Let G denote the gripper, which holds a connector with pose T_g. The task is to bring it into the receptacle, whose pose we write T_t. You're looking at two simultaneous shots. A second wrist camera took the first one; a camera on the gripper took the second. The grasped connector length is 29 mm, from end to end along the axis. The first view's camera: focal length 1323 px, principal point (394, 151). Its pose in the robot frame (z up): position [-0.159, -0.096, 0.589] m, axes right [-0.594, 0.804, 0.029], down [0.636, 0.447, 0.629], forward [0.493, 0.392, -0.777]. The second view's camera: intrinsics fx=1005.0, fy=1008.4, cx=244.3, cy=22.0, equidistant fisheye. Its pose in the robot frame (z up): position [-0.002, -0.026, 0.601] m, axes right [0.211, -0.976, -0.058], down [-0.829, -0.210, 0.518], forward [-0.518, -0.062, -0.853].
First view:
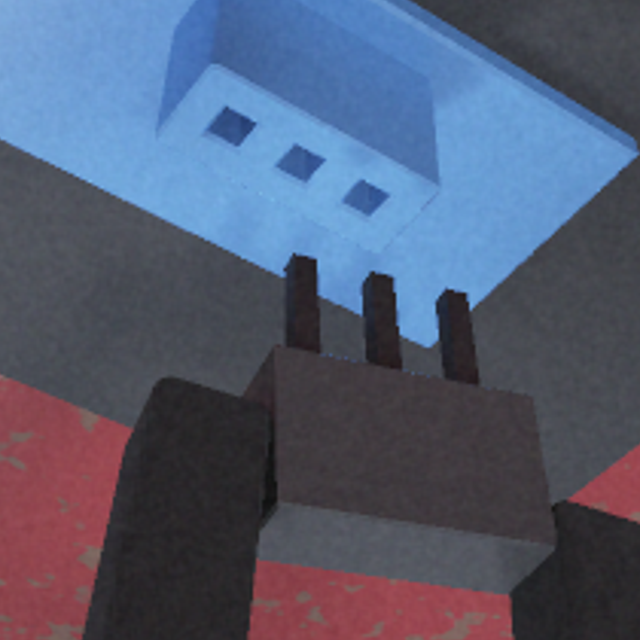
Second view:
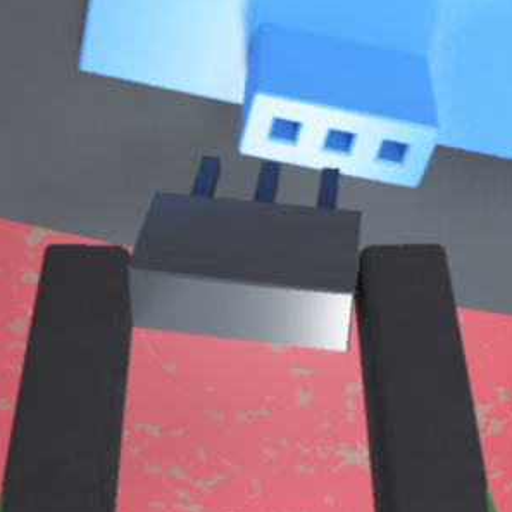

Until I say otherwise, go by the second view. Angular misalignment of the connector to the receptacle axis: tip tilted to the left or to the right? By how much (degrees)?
right, 5°
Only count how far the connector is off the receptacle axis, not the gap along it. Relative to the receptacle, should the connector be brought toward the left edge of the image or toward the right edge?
It should be brought toward the right edge.
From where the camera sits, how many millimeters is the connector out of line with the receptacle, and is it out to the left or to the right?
9.3 mm, to the left
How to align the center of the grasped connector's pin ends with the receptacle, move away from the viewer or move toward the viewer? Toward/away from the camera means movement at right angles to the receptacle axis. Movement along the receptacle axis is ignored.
away
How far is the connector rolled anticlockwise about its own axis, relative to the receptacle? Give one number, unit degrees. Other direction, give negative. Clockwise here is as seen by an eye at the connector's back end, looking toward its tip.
12
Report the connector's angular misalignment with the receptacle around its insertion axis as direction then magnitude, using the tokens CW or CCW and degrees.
CCW 12
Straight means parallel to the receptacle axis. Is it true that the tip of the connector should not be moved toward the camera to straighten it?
No
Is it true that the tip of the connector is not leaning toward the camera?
Yes
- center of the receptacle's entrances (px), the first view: (300, 166)
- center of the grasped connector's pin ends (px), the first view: (377, 280)
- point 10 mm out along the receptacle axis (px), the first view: (297, 234)
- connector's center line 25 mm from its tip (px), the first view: (396, 515)
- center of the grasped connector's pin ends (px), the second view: (271, 169)
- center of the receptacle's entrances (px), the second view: (338, 142)
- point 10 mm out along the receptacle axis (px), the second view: (340, 188)
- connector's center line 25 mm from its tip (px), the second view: (243, 292)
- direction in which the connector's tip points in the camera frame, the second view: [0.15, -0.43, 0.89]
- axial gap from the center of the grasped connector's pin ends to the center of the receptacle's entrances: 9.8 mm
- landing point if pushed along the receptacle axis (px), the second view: (273, 125)
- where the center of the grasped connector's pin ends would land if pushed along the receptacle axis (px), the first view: (375, 213)
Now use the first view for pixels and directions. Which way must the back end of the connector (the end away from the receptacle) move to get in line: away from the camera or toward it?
Toward it
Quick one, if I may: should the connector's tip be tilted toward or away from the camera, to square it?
Away
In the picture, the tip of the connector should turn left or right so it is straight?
right
